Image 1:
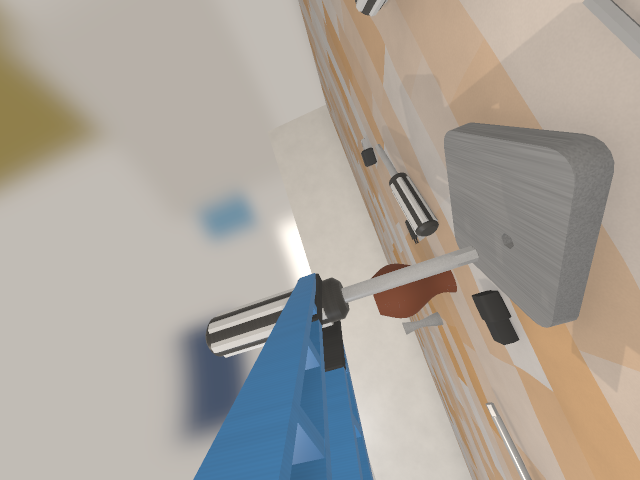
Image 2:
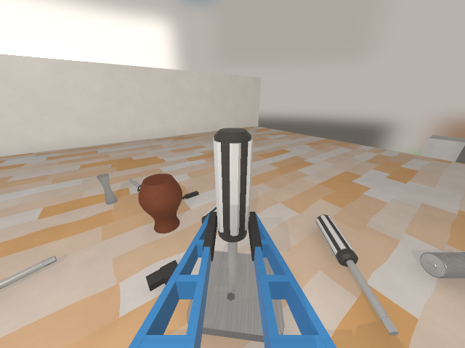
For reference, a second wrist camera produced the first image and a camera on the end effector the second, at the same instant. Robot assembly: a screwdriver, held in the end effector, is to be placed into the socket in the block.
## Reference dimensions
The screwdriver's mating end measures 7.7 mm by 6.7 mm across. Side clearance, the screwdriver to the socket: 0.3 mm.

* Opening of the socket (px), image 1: [507, 241]
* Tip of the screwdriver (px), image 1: [475, 253]
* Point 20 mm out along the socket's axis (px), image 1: [464, 255]
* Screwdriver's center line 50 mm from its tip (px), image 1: [373, 286]
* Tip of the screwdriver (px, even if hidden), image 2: [232, 289]
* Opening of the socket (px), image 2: [231, 296]
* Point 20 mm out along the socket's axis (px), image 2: [230, 283]
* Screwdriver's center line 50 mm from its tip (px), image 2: [232, 249]
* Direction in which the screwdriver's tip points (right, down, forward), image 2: [0.00, 0.91, 0.41]
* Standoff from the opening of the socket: 17 mm
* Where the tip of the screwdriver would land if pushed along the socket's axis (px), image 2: [232, 299]
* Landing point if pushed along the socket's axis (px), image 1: [512, 241]
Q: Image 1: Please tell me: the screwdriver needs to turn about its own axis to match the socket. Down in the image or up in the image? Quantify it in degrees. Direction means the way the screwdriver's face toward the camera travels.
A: Down, 6 degrees
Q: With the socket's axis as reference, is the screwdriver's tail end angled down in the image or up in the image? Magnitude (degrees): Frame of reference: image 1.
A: 0 degrees
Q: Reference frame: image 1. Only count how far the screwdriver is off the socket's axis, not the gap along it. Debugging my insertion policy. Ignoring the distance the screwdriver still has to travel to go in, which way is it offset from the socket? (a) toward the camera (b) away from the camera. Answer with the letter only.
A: a
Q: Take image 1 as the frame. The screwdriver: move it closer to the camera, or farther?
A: Farther
